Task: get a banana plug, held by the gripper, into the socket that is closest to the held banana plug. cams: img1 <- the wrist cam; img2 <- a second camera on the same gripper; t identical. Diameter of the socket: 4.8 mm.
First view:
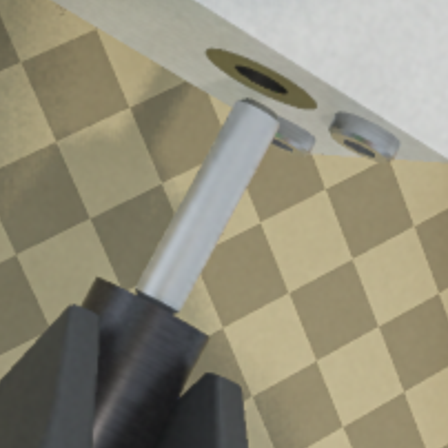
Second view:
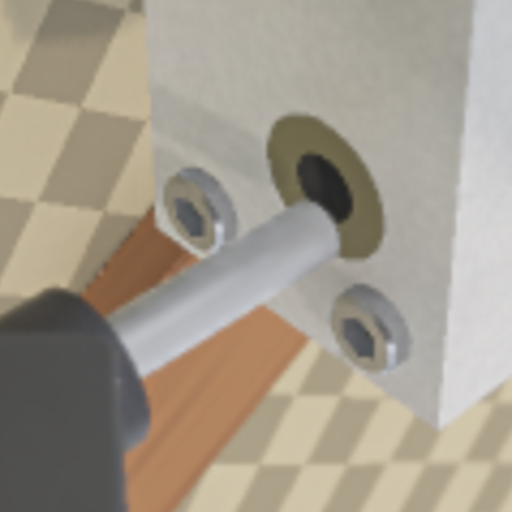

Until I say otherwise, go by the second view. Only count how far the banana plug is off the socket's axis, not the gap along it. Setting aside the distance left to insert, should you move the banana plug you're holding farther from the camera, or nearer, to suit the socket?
Farther

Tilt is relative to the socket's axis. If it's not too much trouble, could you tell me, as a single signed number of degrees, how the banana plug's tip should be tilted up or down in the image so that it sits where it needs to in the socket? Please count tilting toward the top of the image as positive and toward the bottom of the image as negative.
+2°

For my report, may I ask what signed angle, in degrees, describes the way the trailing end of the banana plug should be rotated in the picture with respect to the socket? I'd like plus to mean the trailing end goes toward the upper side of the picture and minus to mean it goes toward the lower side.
-2°

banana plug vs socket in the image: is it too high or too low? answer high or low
low

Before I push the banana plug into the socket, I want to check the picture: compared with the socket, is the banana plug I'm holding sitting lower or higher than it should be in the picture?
lower
